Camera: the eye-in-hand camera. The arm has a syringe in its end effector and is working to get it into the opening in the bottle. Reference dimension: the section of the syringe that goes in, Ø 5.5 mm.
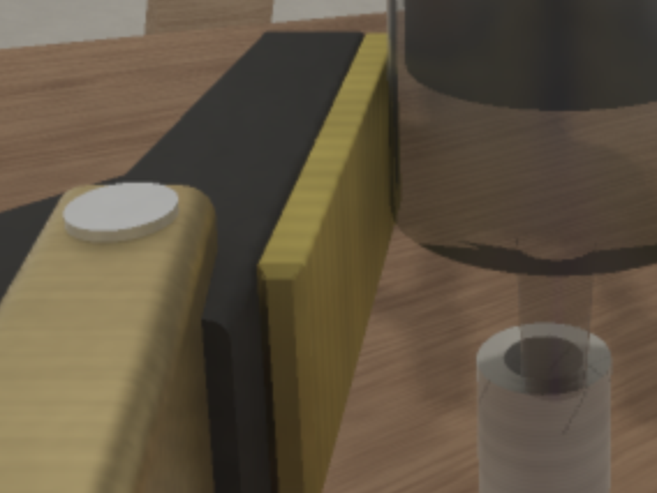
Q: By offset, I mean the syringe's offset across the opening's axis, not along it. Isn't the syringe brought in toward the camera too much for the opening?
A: Yes
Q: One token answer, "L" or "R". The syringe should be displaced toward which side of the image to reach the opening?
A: L
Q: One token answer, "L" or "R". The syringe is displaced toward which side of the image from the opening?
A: R
